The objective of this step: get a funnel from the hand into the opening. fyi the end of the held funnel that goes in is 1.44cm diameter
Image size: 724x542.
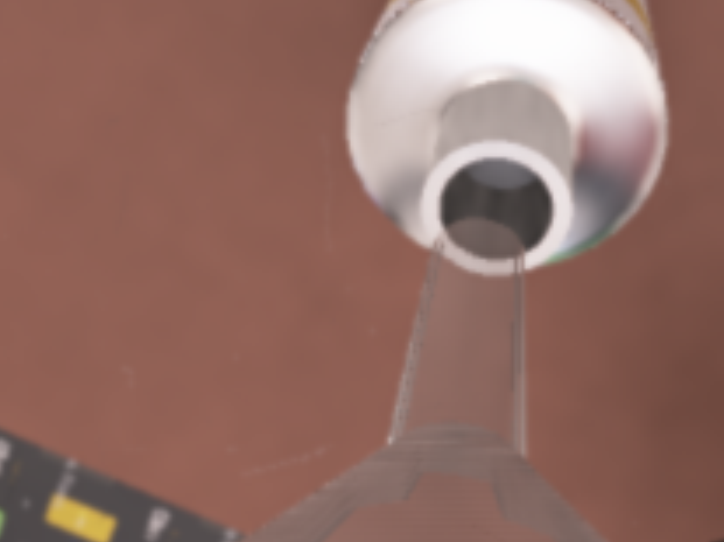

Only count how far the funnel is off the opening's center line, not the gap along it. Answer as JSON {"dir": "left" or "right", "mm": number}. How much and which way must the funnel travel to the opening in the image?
{"dir": "right", "mm": 1.5}
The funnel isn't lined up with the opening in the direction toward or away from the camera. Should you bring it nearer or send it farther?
Farther
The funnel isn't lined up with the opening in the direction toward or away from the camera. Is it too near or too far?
Too near
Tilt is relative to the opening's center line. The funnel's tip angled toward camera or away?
toward
